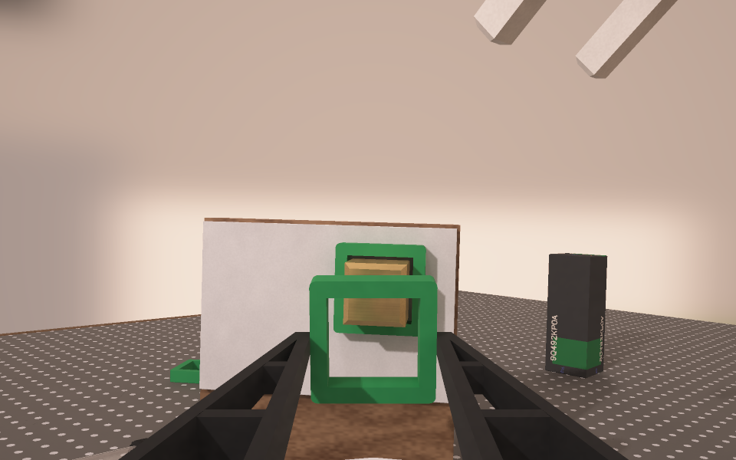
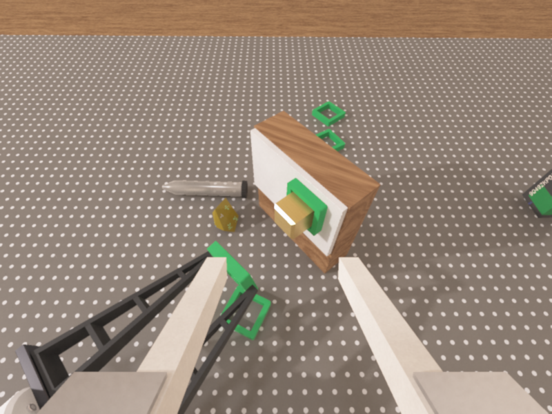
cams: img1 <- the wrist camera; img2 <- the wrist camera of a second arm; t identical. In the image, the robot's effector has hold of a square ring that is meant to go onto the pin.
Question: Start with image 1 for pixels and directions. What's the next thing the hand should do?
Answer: Swing the square ring's tail end 6 degrees to the left and 8 degrees toward the top of the picture, pivoting on its leading end. Move the square ring 4.1 mm to the left and 6.0 mm toward the top of the picture. Then slide it straight on.

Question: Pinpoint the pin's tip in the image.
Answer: (374, 295)

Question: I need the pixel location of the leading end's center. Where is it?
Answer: (373, 334)

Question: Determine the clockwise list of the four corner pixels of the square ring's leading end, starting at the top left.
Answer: (311, 274), (434, 274), (433, 391), (313, 391)

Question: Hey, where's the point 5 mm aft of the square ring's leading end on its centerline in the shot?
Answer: (373, 339)

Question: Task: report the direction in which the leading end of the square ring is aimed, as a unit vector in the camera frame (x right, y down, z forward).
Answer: [0.00, -0.15, 0.99]

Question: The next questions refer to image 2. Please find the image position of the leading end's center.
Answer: (237, 265)

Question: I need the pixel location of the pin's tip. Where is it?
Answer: (282, 223)

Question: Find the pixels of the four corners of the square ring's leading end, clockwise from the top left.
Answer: (215, 239), (250, 274), (258, 289), (228, 258)

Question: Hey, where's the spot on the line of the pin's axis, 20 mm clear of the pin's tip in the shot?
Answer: (261, 238)

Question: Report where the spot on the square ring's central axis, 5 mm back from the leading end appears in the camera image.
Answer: (232, 270)

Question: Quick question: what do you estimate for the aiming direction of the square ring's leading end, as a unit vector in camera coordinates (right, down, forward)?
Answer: [0.70, -0.65, 0.30]

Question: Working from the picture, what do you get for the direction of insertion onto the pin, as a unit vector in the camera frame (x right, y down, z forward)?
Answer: [0.77, -0.52, 0.37]

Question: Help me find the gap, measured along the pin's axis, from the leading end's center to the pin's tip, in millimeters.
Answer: 43.9 mm

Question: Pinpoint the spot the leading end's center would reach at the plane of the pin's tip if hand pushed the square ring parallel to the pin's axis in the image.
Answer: (285, 231)

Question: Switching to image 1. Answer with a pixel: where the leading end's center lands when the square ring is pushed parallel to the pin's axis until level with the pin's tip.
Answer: (385, 312)
